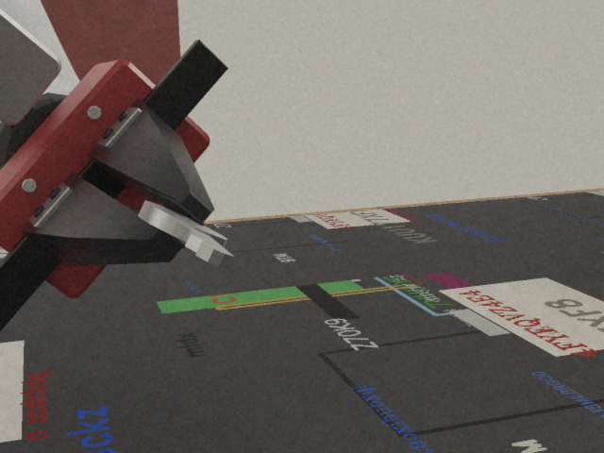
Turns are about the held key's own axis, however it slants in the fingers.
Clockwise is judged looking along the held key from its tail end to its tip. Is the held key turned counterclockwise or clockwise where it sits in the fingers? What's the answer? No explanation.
Clockwise

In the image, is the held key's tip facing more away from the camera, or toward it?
Toward

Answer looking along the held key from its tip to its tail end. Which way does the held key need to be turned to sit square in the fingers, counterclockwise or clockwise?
Clockwise

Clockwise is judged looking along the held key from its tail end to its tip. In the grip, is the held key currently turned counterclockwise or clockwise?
Clockwise

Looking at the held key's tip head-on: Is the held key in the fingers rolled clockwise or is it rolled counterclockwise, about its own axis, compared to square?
Counterclockwise
